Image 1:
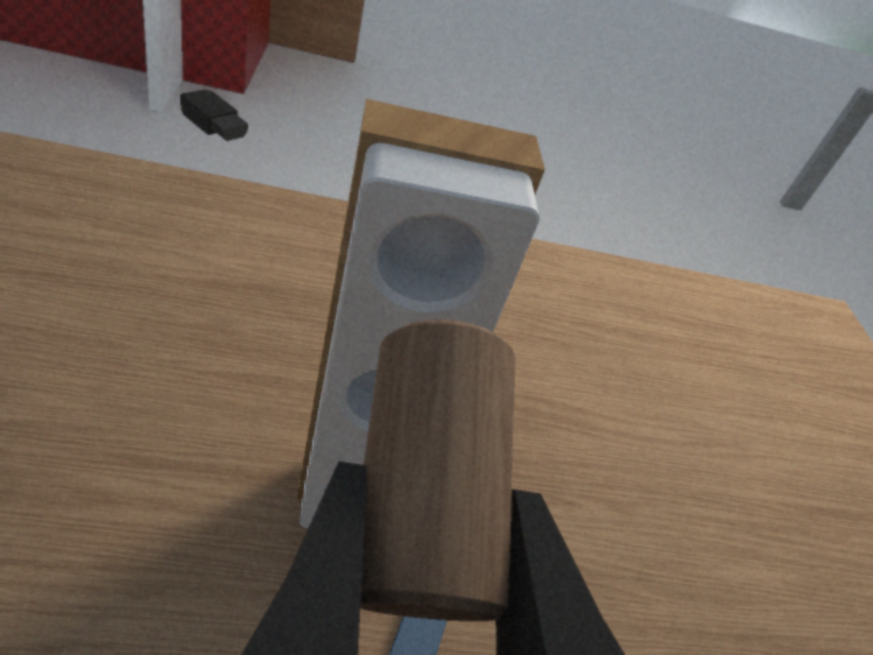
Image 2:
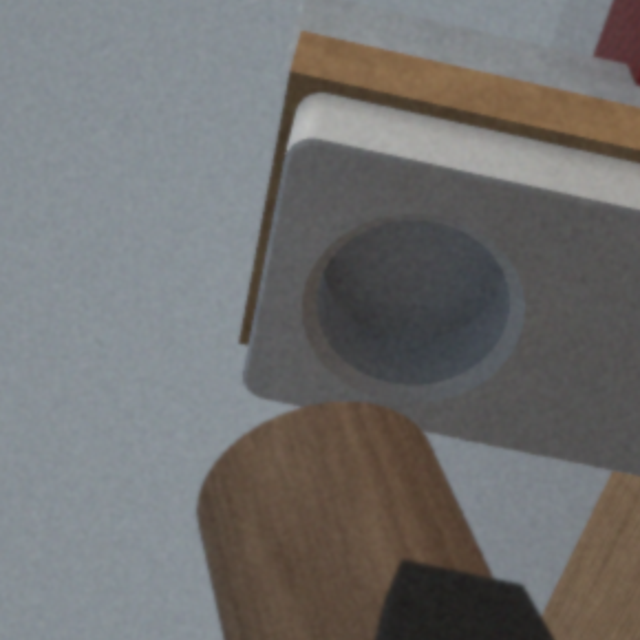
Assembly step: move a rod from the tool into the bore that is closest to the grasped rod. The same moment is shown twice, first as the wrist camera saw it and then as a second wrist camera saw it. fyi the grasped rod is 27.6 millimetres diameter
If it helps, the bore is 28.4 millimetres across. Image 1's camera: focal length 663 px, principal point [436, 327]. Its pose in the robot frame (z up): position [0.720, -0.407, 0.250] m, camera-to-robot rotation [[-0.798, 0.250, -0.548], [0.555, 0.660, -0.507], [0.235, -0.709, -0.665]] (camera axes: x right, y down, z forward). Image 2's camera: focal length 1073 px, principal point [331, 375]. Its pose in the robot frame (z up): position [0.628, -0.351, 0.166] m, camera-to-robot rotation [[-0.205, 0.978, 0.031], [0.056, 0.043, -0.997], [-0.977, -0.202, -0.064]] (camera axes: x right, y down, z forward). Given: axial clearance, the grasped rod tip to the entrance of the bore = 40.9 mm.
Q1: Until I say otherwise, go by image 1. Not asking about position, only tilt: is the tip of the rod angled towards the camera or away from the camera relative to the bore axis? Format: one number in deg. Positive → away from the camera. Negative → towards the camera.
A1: -18
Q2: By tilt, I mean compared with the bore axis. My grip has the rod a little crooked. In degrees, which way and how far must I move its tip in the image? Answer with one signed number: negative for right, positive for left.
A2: 6°
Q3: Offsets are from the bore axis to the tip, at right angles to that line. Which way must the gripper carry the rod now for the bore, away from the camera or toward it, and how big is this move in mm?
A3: Away from the camera, 10.8 mm.
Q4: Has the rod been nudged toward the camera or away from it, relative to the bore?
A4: Toward it
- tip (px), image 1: [447, 348]
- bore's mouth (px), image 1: [431, 266]
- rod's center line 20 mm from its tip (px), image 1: [439, 442]
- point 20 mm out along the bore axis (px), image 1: [432, 318]
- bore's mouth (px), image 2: [412, 314]
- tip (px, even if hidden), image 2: [315, 483]
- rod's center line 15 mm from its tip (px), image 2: [350, 586]
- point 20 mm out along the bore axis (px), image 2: [411, 395]
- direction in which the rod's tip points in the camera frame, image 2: [-0.25, -0.63, 0.73]
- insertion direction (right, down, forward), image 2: [0.07, -0.58, 0.81]
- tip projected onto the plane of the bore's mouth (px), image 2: [337, 296]
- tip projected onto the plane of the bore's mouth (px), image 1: [442, 231]
